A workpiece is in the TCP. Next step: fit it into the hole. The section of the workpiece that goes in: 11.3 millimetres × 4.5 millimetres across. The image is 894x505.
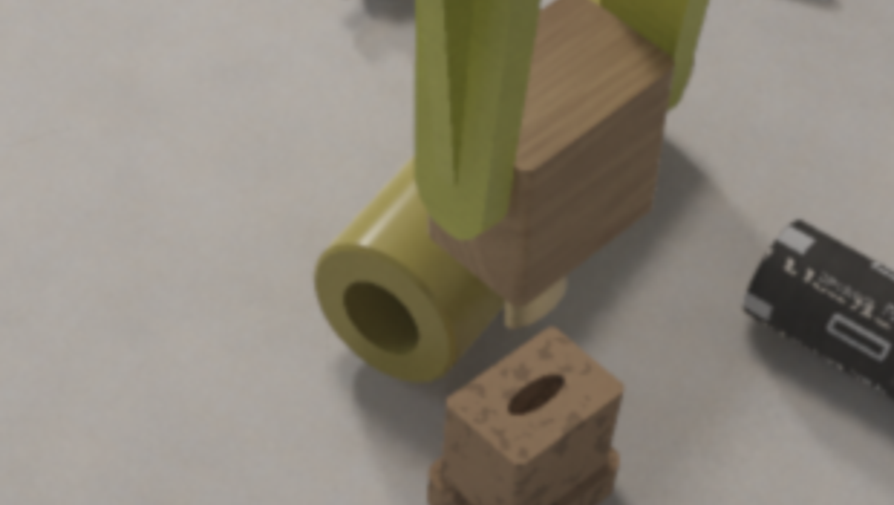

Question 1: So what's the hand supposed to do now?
Tilt the workpiece's rear end 3 degrees to the right and 4 degrees further from the camera, pivoting on its leading end. Shift the workpiece 2.1 mm to the right and 3.7 mm further from the camera. Then push it straight in.

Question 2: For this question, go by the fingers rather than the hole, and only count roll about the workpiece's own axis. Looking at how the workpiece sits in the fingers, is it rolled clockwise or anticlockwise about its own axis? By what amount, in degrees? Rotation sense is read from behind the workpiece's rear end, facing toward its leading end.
0 degrees
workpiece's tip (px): (535, 305)
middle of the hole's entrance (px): (536, 394)
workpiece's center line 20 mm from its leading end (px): (542, 203)
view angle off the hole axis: 40 degrees
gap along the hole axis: 23.3 mm
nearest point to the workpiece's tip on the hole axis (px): (553, 287)
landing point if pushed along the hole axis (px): (519, 411)
